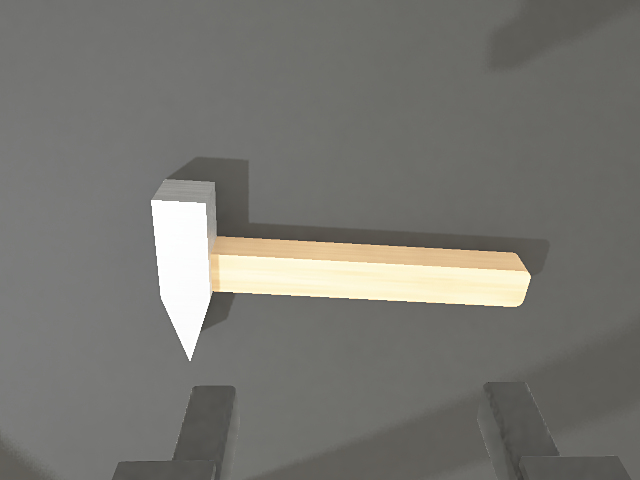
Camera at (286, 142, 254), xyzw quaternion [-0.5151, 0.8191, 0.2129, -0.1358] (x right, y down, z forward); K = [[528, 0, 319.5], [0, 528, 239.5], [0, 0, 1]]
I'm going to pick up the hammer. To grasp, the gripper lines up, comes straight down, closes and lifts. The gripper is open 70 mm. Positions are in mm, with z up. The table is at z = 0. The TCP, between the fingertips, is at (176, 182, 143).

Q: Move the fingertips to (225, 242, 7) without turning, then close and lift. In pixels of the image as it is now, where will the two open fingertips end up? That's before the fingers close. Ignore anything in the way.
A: (121, 171) and (261, 169)

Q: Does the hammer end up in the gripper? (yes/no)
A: no

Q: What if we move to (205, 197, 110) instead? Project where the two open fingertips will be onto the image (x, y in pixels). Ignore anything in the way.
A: (167, 284) and (381, 281)

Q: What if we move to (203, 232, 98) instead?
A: (97, 305) and (290, 302)
